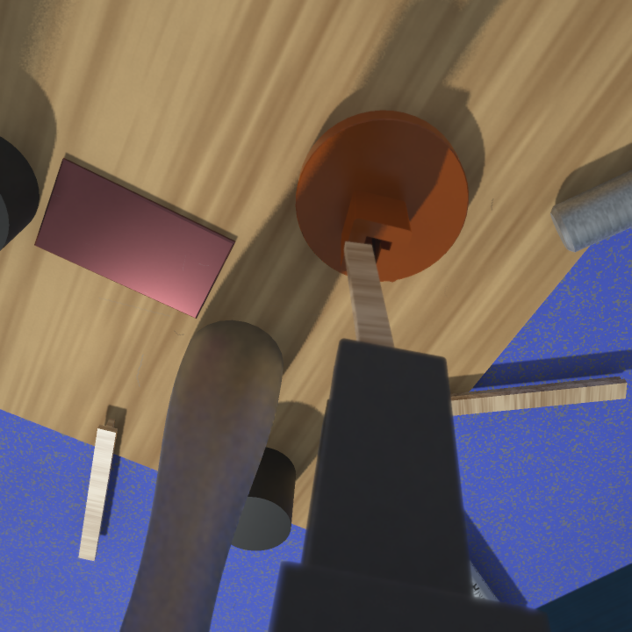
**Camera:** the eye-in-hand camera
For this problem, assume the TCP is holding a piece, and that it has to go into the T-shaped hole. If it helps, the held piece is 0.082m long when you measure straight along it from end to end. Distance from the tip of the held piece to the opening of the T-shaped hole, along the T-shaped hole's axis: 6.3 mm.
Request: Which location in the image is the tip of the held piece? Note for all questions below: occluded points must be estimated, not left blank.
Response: (356, 255)

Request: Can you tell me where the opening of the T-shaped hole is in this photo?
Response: (375, 251)

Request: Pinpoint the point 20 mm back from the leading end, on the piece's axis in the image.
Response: (362, 291)

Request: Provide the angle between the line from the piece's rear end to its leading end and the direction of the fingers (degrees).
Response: 8

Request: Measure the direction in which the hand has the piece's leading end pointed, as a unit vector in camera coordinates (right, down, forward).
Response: [-0.03, -0.53, 0.85]

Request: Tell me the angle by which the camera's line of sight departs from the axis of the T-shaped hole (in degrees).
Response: 25

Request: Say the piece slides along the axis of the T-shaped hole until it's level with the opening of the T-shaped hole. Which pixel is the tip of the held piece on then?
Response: (355, 245)

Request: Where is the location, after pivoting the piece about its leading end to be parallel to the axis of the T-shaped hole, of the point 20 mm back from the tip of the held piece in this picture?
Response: (357, 289)

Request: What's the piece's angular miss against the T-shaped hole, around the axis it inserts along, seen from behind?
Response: 5 degrees counterclockwise

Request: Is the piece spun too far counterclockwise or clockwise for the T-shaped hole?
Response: Counterclockwise

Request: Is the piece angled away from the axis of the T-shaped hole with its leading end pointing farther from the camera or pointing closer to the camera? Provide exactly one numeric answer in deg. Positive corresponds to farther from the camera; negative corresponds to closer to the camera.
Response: -1

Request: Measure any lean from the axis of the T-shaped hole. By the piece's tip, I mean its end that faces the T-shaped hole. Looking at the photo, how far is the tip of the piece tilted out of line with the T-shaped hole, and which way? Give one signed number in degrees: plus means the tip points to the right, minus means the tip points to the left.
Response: -4°

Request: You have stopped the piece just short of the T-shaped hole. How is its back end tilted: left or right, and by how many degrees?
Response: Right, 4°

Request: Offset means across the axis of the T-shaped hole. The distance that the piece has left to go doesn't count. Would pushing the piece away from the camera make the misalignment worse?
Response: No

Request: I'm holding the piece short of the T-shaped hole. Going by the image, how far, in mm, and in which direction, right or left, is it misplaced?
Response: 5.6 mm, left

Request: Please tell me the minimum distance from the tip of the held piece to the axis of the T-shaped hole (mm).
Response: 6.0
